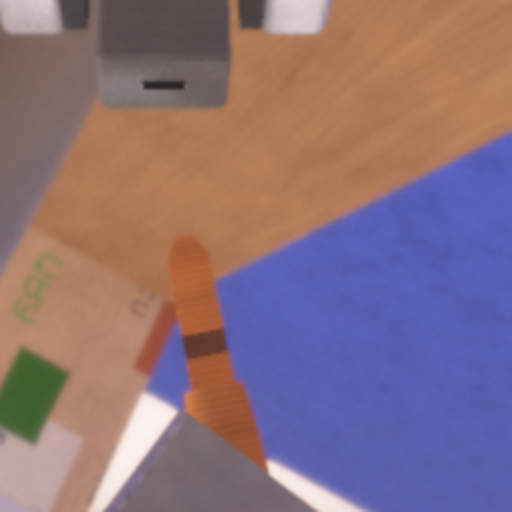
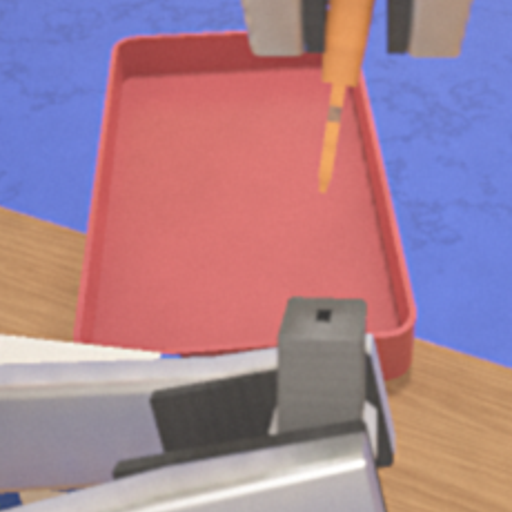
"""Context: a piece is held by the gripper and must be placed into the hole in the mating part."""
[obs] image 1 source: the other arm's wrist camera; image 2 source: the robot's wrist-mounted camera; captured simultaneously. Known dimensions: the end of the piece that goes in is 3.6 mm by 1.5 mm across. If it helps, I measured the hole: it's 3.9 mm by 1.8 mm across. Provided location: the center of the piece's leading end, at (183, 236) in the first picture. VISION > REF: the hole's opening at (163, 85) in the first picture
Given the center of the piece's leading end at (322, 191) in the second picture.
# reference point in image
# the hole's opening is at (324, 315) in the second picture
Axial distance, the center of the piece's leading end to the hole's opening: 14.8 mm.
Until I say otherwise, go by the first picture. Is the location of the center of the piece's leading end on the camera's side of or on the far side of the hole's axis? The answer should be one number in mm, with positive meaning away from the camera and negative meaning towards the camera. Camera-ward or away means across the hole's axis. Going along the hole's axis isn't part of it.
-0.4
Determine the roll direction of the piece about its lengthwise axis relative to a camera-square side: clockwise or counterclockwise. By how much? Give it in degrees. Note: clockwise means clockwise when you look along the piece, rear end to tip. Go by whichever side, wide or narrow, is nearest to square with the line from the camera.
Can't tell exactly from this view: probably between 7 deg clockwise and 22 deg counterclockwise. A closer look or another angle would help.
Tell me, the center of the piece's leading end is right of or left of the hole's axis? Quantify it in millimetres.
Right, 1.7 mm
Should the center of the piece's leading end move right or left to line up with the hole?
Left
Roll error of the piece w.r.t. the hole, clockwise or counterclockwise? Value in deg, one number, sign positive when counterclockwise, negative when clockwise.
+2
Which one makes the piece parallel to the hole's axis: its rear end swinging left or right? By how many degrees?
Left, 11 deg
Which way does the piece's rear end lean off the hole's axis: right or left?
Right
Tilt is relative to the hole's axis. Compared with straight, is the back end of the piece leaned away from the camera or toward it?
Away from the camera
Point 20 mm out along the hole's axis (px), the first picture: (163, 296)
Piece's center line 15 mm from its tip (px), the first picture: (219, 416)
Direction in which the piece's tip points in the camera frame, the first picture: [-0.19, -0.91, 0.36]
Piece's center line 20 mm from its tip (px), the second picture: (348, 23)
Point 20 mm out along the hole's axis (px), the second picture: (325, 152)
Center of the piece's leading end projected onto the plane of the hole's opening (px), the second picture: (321, 309)
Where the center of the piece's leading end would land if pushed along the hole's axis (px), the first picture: (182, 83)
